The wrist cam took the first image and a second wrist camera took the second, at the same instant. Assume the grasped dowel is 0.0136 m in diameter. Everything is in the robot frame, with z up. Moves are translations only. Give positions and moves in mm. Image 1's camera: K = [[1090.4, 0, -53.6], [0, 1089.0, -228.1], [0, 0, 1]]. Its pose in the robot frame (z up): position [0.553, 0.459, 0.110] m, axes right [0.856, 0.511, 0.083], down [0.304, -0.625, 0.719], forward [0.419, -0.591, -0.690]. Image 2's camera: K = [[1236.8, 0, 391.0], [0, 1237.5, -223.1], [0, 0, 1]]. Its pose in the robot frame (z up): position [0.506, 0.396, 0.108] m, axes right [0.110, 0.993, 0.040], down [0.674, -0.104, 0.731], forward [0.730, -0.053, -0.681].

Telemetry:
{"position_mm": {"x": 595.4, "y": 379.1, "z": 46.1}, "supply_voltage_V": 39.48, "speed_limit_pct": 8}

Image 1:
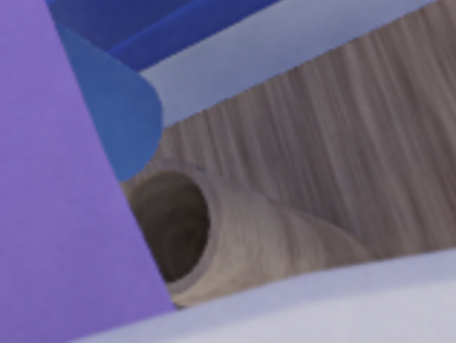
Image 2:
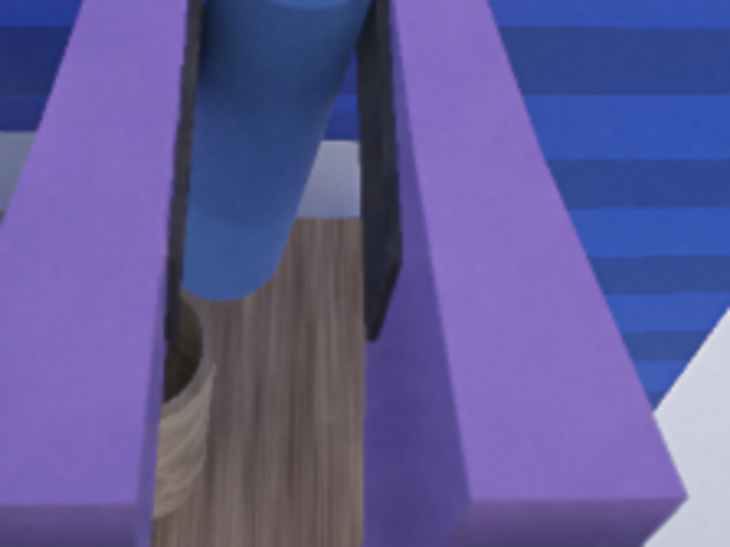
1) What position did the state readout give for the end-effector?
{"x": 595.4, "y": 379.1, "z": 46.1}

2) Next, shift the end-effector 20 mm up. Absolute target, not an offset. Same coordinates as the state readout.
{"x": 595.4, "y": 379.1, "z": 66.1}

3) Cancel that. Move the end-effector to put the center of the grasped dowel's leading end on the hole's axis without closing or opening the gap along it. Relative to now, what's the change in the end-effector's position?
{"x": -2.0, "y": -8.0, "z": 4.9}
